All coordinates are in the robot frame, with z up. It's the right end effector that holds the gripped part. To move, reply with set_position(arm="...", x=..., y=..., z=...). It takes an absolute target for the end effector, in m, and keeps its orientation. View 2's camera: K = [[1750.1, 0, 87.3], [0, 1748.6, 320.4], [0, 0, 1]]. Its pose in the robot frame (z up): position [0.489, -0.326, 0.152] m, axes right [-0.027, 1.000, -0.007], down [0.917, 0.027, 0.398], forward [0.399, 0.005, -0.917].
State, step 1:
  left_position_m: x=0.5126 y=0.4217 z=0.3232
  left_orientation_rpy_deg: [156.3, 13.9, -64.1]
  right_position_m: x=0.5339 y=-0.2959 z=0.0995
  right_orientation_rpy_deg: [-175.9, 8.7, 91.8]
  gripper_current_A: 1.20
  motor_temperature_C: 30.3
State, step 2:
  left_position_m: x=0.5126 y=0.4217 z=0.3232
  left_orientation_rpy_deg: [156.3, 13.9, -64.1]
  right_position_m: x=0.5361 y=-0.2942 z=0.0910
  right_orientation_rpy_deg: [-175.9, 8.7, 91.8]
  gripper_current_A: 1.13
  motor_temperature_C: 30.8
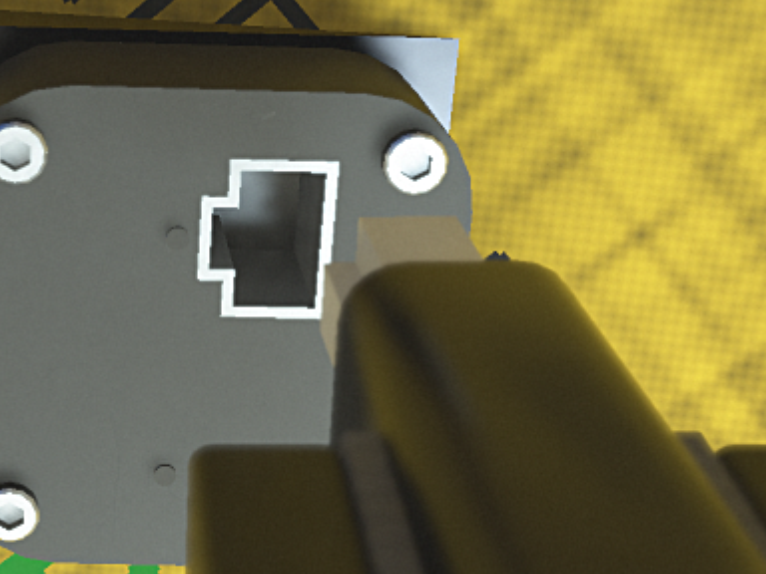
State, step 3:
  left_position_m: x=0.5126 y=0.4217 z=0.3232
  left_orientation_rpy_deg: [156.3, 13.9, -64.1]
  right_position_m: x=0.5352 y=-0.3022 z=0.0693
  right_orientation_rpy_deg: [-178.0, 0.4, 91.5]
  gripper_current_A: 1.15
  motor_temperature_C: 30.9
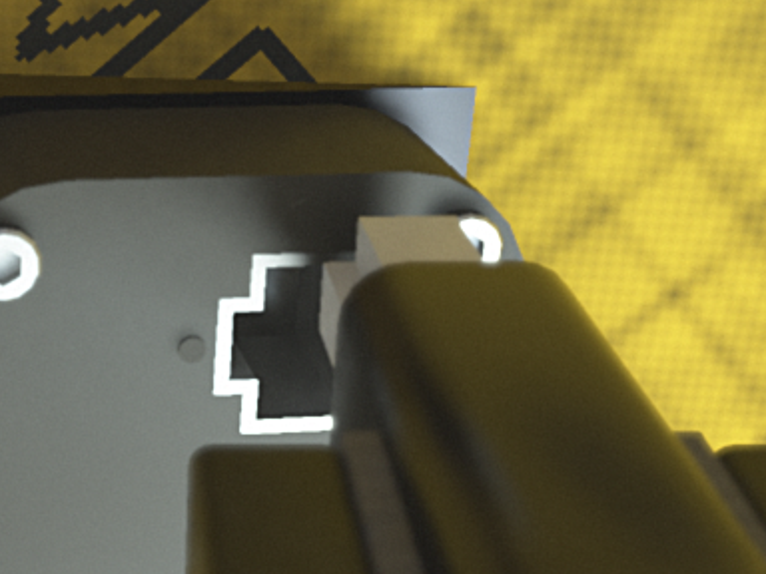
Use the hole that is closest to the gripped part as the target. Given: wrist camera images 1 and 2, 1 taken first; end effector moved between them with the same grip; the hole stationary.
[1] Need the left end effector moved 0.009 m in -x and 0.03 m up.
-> set_position(arm="left", x=0.5036, y=0.4217, z=0.3532)
